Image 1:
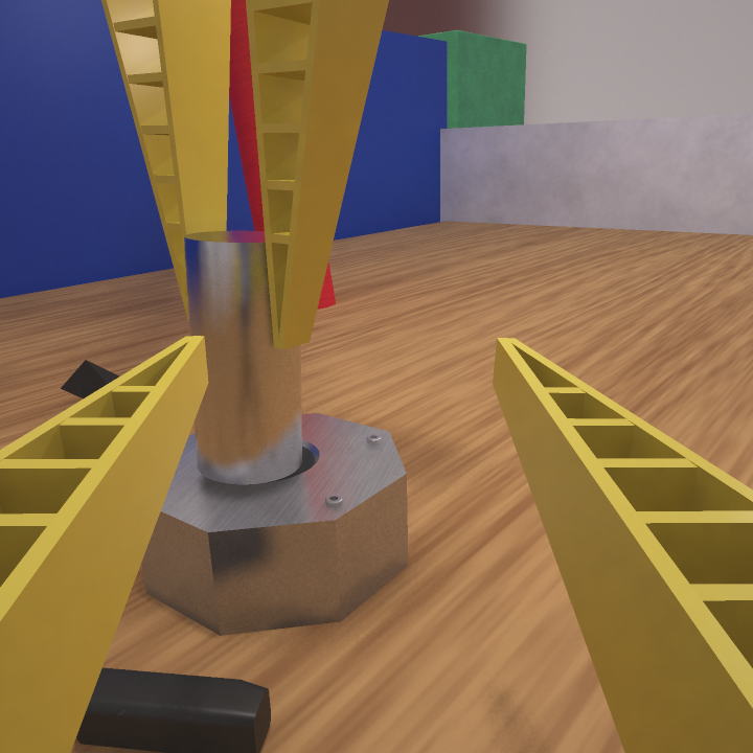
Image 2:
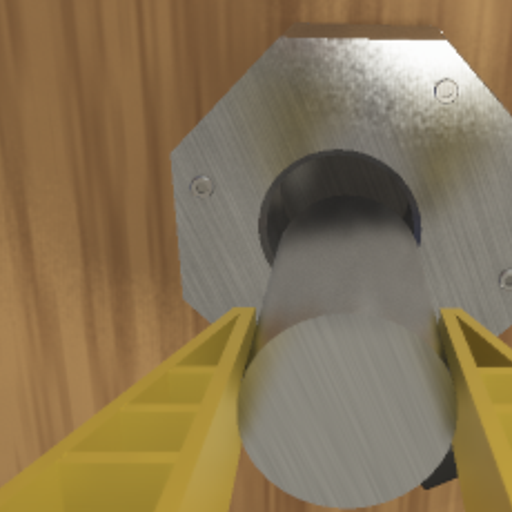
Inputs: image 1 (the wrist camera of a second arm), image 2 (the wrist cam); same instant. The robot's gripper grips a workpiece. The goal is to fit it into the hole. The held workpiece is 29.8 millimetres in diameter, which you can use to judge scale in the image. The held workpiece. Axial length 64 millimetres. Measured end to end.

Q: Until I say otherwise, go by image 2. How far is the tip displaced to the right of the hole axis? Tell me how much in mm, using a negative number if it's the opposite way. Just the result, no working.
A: 2.4

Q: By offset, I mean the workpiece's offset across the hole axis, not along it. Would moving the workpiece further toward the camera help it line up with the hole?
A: Yes

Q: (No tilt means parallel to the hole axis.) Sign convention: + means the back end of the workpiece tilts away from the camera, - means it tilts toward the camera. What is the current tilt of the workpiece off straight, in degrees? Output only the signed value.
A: -3

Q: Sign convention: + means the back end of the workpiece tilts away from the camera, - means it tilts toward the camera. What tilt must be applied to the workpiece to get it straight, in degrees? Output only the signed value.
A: +3

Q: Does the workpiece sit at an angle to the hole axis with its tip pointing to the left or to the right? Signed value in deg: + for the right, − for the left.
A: -1
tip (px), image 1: (250,461)
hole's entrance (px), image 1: (263,458)
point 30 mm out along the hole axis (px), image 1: (255,362)
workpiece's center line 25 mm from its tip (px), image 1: (247,379)
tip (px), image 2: (348,266)
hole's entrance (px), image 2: (340,231)
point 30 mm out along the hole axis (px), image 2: (332,286)
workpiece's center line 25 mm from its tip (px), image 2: (348,310)
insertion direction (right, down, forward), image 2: [0.00, -0.45, 0.89]
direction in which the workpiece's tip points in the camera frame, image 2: [-0.03, -0.41, 0.91]
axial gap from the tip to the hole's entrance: 2.0 mm
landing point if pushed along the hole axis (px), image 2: (348,263)
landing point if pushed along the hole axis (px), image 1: (251,467)

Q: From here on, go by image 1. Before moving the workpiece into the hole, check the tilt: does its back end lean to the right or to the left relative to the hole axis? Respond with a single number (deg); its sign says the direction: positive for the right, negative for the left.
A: 3

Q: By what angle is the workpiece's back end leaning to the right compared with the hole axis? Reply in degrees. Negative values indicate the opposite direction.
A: 3

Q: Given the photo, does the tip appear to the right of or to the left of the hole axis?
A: left

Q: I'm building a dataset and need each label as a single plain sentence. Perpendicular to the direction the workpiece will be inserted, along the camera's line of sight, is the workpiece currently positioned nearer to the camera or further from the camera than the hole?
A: It is positioned nearer to the camera.

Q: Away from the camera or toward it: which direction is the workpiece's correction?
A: Away from the camera.
